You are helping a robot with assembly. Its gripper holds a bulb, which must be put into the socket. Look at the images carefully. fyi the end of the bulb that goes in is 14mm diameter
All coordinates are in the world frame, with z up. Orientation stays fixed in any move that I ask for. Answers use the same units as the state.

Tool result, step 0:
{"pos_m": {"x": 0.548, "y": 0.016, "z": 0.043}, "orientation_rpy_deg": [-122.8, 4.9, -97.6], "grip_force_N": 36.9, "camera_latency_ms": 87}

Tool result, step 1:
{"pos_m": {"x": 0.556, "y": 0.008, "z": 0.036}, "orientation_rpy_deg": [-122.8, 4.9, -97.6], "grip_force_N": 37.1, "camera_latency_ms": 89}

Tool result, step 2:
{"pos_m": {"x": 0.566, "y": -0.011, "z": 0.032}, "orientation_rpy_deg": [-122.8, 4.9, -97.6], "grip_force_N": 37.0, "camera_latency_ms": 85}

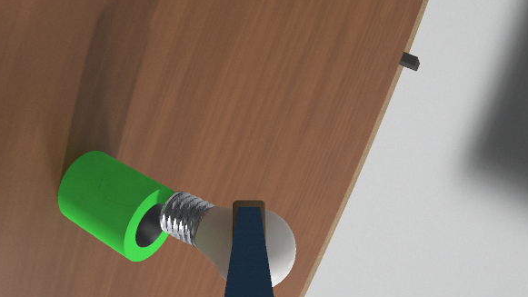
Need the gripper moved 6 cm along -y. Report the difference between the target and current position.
{"x": 0.000, "y": -0.060, "z": 0.000}

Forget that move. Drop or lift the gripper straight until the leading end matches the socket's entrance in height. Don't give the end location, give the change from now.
{"x": 0.000, "y": 0.000, "z": -0.003}

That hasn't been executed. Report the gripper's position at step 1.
{"x": 0.556, "y": 0.008, "z": 0.036}
